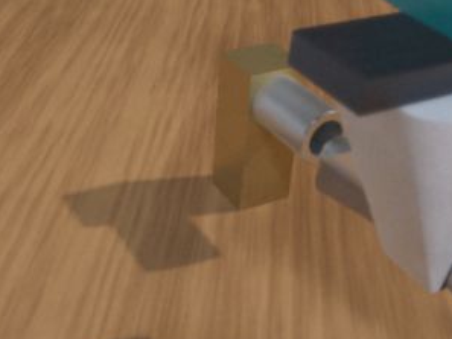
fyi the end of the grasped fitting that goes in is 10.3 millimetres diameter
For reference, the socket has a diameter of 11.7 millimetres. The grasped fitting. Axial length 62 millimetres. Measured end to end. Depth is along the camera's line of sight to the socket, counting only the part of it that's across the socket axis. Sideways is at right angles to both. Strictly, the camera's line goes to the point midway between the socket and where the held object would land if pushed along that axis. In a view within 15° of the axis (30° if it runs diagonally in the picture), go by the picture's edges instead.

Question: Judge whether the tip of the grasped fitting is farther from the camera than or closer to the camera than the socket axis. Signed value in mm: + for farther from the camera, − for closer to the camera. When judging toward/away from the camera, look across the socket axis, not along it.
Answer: -21
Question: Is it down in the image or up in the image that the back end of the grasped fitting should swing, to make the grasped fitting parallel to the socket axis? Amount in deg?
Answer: 0°
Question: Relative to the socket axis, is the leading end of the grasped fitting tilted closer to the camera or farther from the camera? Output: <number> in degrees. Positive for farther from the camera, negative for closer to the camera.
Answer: 0
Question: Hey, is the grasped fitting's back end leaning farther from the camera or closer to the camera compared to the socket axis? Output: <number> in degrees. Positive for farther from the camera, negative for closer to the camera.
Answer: 0
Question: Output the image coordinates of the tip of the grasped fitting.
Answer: (335, 152)
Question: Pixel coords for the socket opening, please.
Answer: (325, 138)
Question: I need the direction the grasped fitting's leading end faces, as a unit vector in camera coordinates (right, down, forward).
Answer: [-0.50, -0.57, 0.65]
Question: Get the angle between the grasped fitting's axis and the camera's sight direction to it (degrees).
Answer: 50
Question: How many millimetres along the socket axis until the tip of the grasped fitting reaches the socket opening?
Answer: 24 mm
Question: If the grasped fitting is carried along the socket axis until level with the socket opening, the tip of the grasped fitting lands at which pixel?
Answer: (281, 110)
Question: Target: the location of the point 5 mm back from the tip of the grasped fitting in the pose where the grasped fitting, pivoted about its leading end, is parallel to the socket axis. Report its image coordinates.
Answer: (348, 162)
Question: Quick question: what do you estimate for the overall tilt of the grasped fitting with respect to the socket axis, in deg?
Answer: 0
